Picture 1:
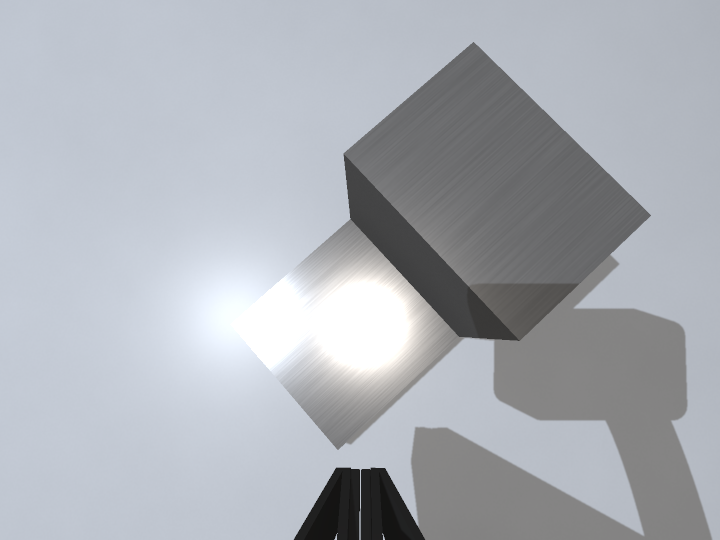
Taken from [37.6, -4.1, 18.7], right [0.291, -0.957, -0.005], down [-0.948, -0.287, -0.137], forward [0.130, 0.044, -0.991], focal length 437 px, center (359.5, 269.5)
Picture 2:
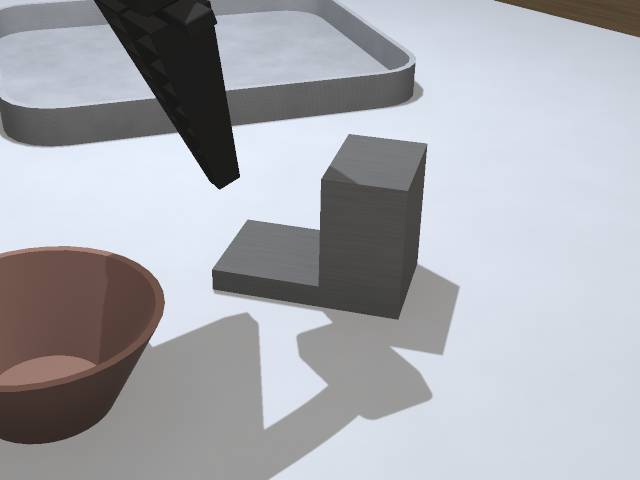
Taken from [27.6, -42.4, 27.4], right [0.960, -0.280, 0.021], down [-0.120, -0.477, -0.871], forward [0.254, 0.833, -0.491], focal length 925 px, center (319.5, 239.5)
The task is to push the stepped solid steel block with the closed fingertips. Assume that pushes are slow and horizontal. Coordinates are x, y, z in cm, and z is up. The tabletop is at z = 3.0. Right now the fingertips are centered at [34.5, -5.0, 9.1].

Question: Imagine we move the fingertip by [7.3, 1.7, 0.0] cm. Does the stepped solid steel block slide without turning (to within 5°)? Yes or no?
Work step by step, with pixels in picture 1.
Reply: The push goes from [360, 491] to [382, 144].
In picture 1, it goes mostly up.
The center of mass is at [435, 245]. Projected to the push's height, it's at [459, 217].
The push's line passes left of the center of mass.
Pushing up, left of the center of mass, turns it clockwise.
Answer: No

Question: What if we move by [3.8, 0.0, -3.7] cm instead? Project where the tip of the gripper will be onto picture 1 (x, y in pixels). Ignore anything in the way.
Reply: [397, 318]
